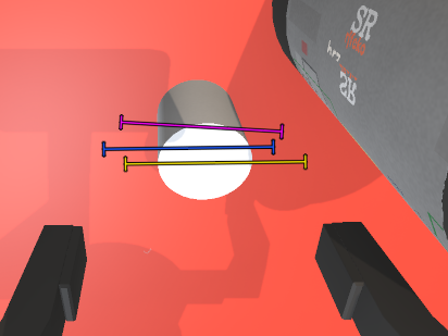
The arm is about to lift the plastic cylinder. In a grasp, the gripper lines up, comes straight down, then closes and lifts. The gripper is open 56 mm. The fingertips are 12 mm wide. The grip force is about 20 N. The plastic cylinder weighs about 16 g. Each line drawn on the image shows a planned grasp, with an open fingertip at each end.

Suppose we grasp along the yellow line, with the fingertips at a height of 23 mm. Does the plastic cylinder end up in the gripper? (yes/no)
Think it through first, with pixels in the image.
Open fingertips: (125, 163) and (305, 161)
Way in: clear.
The fingers overlap it by 6 mm from their tips.
Width at the pads: 27 mm
Once gripped, the pads press on it head-on.
Weight: about 16 g
Center of mass: (199, 136), 4 mm horizontally from the middle of where it's gripped
The pads can hold that.
Answer: yes
